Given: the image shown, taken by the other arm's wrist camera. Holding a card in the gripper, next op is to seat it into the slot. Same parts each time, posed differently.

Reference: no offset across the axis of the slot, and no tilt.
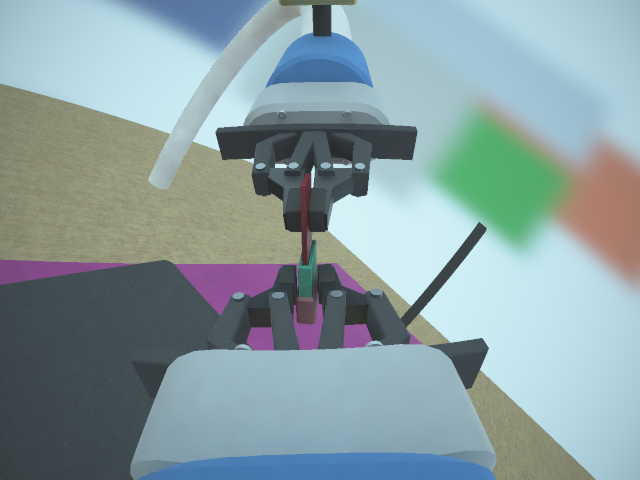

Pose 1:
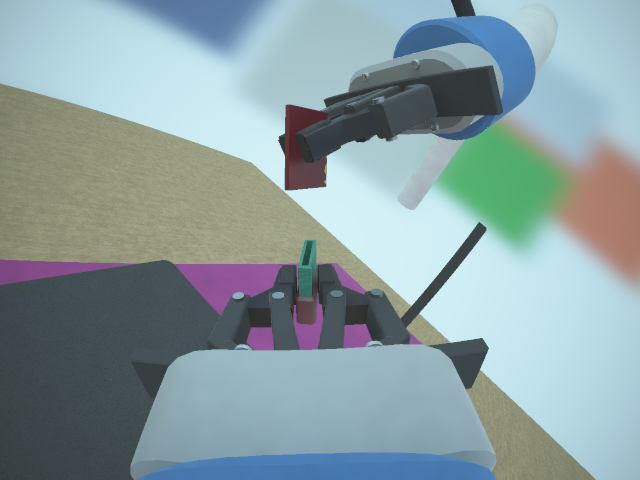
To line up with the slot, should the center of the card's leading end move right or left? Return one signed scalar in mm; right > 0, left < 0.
-0.2
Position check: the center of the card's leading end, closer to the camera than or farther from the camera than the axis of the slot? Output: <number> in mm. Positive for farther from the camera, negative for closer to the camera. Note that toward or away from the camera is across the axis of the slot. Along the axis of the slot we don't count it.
-0.1
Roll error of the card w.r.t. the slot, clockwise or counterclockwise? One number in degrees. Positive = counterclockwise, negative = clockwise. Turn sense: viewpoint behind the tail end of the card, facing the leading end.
-33
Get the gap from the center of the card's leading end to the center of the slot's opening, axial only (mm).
28.0 mm

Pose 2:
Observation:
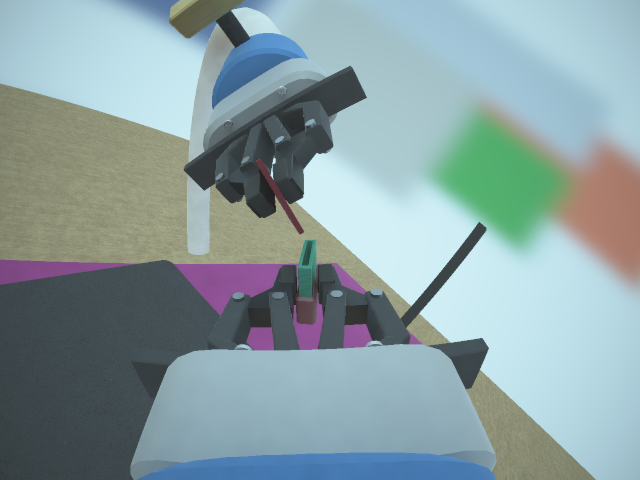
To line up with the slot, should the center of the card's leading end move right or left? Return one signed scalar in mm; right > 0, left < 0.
4.0
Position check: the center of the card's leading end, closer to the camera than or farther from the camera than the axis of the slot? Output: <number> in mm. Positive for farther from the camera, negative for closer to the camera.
-0.7
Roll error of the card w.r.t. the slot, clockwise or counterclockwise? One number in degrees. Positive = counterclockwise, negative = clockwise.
18
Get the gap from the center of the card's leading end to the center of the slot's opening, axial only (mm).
12.0 mm

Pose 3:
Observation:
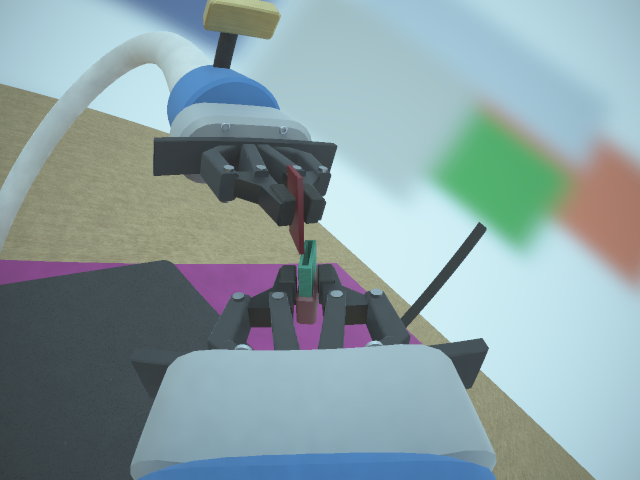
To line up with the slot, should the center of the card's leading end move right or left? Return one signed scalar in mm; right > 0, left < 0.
4.9
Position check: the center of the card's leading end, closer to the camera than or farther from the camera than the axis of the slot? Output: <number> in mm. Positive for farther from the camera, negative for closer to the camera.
4.8
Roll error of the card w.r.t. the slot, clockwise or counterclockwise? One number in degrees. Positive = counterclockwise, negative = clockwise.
18
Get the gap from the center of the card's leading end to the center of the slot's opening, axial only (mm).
2.8 mm

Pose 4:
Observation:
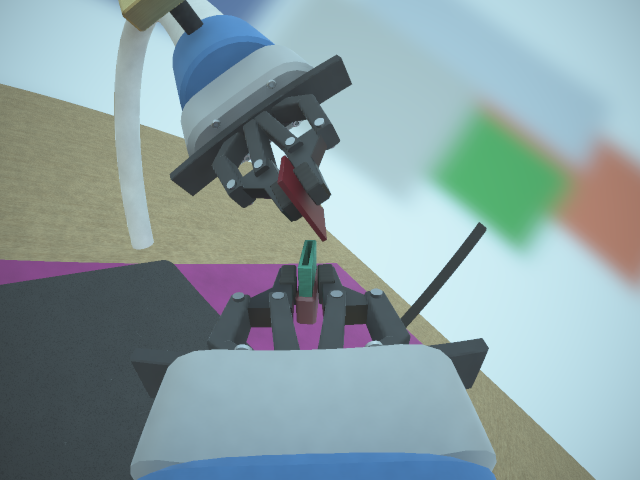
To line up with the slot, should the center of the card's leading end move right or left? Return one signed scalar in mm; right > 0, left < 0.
-6.9
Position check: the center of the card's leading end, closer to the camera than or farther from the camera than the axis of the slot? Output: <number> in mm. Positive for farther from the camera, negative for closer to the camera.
5.8
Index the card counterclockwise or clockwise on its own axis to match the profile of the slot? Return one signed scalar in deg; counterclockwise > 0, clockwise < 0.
-2
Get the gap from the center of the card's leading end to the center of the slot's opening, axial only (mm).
10.5 mm

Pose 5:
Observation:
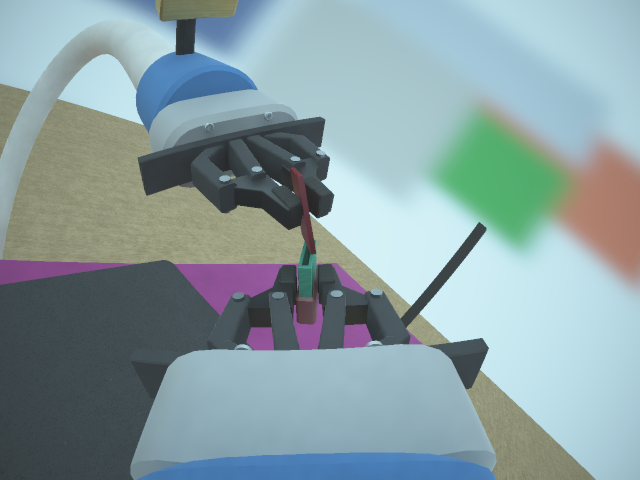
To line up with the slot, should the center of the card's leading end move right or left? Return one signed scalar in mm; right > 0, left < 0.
-0.4
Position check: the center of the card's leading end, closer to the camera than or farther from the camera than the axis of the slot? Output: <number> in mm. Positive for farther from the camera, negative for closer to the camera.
2.4
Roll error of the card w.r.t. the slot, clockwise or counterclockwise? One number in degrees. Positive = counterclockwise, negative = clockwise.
16
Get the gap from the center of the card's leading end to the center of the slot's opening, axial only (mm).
3.0 mm

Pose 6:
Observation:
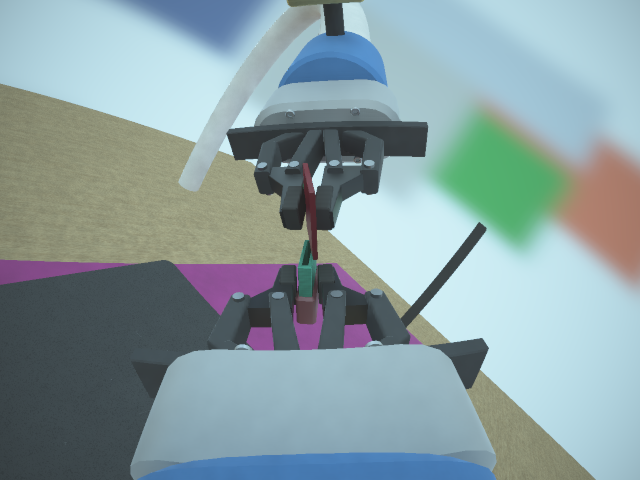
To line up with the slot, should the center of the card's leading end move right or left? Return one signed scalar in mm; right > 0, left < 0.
-1.9
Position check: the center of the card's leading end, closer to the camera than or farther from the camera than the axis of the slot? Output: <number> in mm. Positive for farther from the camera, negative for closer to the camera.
3.5
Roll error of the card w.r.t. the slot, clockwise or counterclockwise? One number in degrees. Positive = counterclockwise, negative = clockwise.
11
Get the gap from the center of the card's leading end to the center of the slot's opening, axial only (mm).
3.5 mm

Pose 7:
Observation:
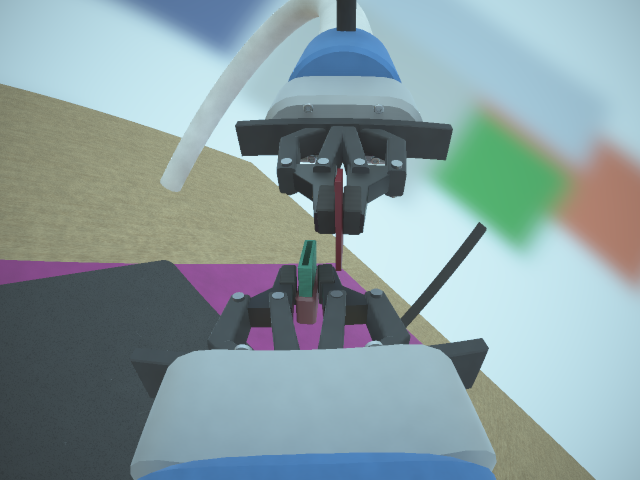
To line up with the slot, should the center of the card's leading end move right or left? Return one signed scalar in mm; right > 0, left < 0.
-13.1
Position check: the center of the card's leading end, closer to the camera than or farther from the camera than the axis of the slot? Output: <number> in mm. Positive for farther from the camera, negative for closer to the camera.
-12.8
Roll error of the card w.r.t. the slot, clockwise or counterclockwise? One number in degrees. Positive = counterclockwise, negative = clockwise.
-2
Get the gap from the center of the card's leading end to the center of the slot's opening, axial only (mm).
4.4 mm
